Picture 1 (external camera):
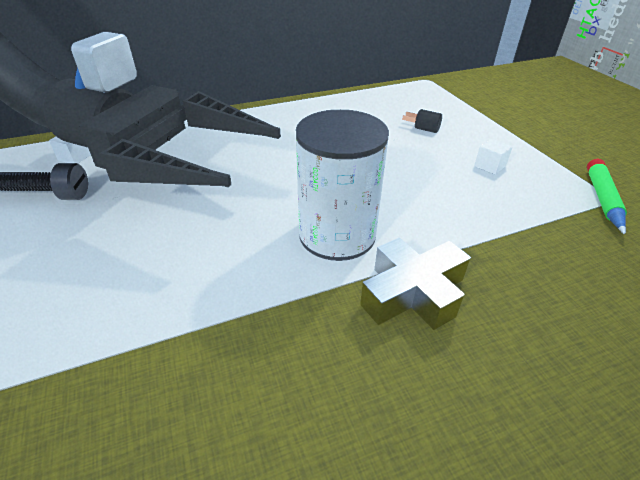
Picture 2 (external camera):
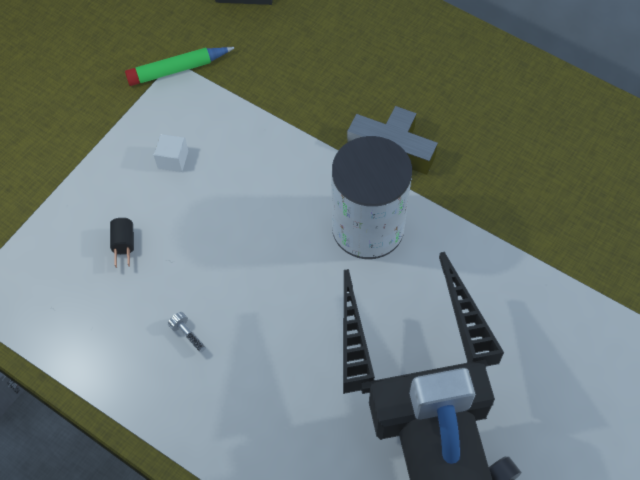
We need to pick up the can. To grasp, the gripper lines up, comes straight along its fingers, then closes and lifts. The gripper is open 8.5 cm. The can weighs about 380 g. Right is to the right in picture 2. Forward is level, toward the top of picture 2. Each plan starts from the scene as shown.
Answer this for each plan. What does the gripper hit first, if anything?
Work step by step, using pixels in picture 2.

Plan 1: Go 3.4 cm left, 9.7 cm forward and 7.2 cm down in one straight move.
Path of the gripper's tip: [394, 263] to [353, 210]
Height above the table: 7.0 cm to -0.2 cm
After 6.6 cm, the body of the gripper hits the table at [407, 395].
Answer: The table

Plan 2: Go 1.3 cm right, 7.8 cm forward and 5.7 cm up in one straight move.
Path of the gripper's tip: [394, 263] to [409, 157]
Height above the table: 7.0 cm to 12.7 cm
After 6.4 cm, a finger hits the can at [357, 201].
Answer: The can

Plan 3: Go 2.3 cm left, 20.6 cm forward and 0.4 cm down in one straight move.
Path of the gripper's tip: [394, 263] to [364, 85]
Height above the table: 7.0 cm to 6.6 cm
After 6.3 cm, a finger hits the can at [340, 210].
Answer: The can
